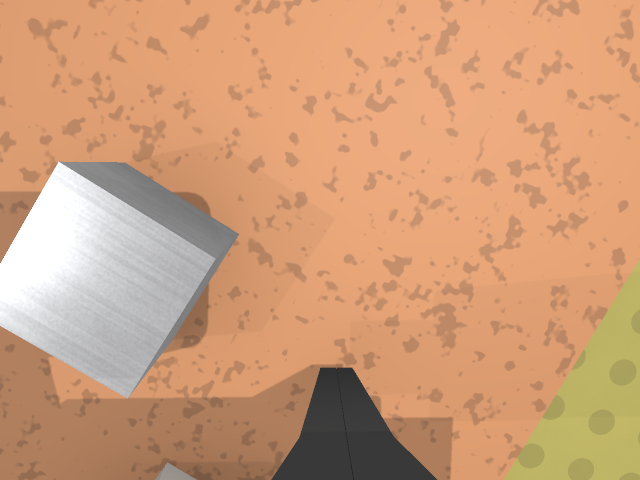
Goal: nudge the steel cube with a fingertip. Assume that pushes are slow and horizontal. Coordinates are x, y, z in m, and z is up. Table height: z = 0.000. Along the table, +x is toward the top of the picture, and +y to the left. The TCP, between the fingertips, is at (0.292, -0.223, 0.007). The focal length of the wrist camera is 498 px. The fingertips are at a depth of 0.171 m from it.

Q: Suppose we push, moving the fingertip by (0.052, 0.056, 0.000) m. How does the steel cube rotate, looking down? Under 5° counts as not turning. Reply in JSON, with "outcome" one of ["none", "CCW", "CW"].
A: {"outcome": "CCW"}
